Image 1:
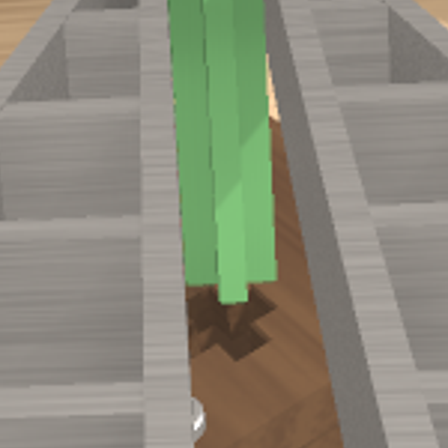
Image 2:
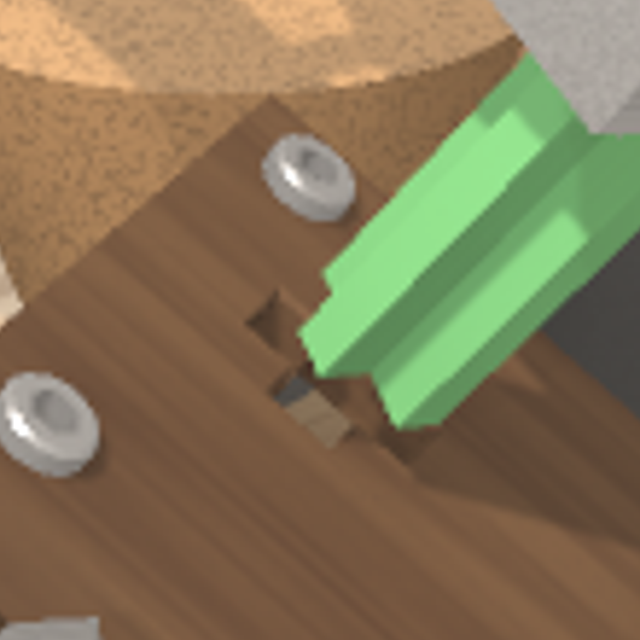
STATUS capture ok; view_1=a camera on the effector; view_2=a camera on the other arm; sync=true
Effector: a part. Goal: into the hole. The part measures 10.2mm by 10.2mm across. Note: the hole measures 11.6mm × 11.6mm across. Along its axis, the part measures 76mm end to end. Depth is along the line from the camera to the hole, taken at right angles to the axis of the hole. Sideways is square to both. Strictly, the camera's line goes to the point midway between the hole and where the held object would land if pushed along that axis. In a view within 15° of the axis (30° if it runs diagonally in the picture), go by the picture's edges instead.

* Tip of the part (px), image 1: [230, 277]
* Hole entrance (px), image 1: [221, 320]
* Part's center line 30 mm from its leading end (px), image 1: [217, 36]
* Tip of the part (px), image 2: [377, 350]
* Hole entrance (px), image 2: [343, 376]
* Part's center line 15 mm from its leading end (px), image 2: [528, 197]
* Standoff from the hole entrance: 4 mm
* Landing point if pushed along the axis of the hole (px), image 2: [333, 400]
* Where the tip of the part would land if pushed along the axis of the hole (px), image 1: [235, 307]
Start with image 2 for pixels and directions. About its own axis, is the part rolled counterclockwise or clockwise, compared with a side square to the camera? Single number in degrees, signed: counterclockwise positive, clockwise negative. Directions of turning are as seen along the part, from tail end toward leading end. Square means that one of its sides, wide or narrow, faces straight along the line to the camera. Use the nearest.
-29
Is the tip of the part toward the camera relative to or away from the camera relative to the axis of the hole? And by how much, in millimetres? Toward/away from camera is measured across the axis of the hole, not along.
Toward, 2 mm
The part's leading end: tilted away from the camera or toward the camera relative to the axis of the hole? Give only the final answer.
Away
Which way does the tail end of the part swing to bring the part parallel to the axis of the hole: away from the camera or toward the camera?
Away
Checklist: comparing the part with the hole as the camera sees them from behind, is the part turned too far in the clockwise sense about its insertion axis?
Yes
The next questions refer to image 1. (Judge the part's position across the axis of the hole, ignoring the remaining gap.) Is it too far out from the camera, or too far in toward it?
Too far out from the camera, 2 mm.
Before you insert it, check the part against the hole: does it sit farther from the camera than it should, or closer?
Farther
